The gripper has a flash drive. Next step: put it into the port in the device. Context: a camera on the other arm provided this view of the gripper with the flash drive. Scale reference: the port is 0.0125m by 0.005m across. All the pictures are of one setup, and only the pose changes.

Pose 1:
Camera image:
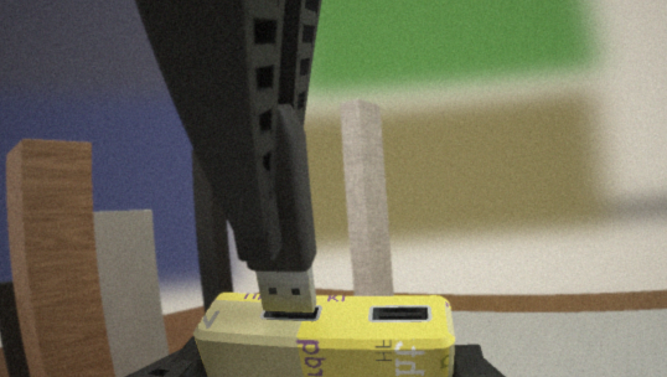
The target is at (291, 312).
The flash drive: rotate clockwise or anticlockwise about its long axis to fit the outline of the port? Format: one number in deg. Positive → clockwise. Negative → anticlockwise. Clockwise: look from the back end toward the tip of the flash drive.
0
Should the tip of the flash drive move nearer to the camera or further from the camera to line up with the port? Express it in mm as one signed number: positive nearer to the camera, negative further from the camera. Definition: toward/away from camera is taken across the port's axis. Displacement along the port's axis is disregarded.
0.0
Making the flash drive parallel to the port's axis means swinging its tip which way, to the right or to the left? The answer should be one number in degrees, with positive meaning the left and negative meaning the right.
0
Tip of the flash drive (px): (290, 307)

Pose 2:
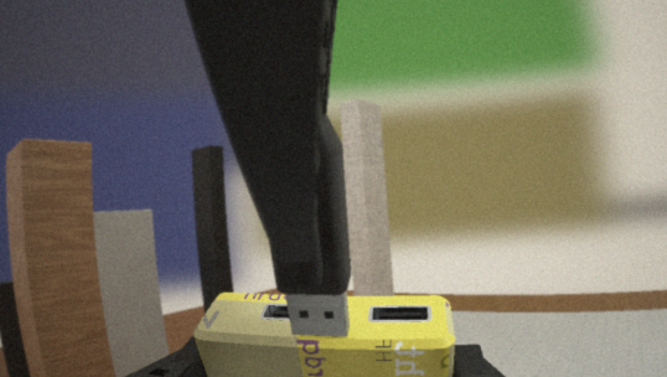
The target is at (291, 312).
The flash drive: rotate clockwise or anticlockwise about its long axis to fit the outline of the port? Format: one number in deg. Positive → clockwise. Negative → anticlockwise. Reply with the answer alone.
-1
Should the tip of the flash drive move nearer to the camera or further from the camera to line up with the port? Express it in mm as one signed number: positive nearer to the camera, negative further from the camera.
-8.8
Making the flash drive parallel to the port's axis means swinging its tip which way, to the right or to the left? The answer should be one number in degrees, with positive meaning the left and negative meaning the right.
0
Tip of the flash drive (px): (321, 330)

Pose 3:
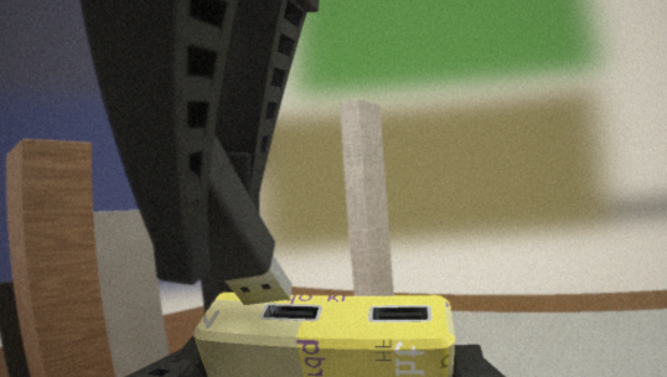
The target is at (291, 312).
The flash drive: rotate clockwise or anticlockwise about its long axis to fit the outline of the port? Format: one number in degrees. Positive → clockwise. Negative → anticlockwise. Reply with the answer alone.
1
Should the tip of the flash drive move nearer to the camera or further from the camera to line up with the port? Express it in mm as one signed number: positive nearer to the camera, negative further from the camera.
1.6
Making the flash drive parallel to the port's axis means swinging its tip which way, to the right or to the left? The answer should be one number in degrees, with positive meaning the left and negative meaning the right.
18
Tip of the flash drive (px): (268, 295)

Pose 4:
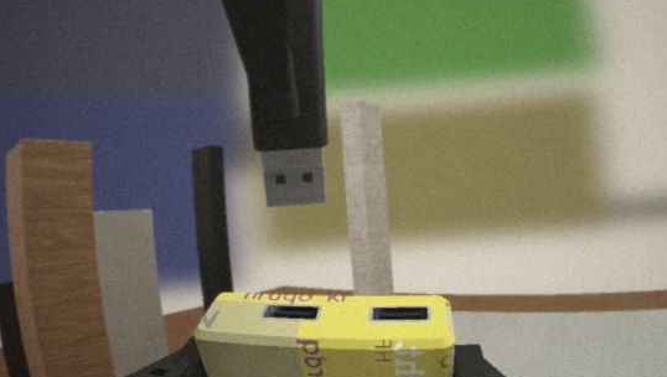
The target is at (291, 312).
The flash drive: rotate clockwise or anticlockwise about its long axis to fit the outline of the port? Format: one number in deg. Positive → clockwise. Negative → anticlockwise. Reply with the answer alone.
11
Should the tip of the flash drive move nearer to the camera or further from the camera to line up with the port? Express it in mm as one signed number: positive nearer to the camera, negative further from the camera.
-1.4
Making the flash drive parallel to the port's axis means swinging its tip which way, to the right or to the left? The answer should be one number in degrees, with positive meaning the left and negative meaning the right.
0
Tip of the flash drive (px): (297, 202)

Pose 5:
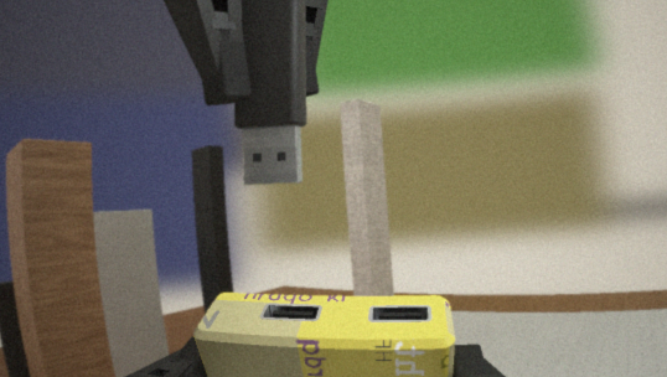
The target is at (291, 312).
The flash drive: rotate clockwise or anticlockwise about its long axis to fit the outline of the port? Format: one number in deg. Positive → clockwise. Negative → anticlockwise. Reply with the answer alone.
2
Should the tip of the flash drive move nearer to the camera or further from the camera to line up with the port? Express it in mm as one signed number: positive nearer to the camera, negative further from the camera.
4.5
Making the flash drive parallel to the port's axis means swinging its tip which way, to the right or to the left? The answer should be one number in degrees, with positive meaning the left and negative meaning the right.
-4
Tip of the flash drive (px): (273, 183)

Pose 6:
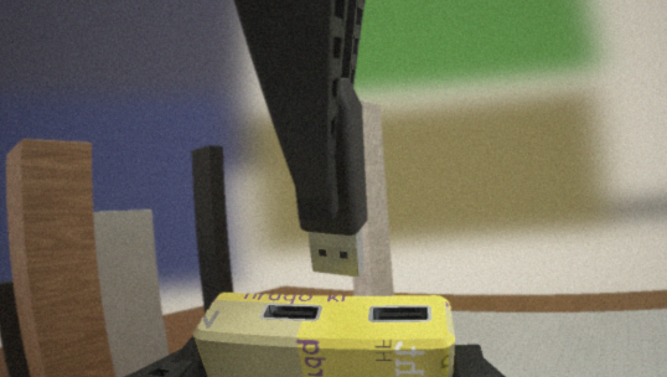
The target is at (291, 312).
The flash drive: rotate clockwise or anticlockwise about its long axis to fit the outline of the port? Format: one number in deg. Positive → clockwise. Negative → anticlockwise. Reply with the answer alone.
-13
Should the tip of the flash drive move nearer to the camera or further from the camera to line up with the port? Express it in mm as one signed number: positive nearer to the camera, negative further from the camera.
7.6
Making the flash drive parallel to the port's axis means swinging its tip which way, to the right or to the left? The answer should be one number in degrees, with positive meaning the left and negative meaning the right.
0
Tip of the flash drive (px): (338, 270)

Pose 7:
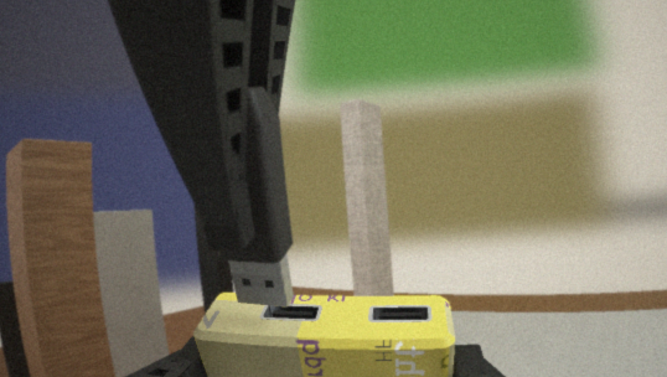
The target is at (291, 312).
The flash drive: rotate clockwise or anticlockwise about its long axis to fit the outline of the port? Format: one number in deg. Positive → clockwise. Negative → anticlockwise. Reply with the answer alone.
-4
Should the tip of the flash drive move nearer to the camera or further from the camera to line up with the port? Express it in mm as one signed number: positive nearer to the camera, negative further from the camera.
-2.0
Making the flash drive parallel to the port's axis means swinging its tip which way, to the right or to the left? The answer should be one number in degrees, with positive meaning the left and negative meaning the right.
0
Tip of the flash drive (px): (265, 299)

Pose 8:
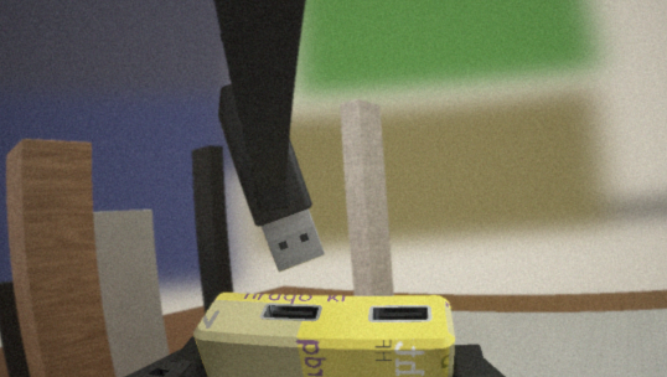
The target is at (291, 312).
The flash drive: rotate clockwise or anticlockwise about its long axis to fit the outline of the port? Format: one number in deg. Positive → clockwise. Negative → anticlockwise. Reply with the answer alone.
22
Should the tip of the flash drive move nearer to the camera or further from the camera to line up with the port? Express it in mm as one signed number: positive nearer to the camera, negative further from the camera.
9.0
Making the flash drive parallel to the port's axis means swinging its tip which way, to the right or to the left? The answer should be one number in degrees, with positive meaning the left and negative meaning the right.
13
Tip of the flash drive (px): (301, 262)
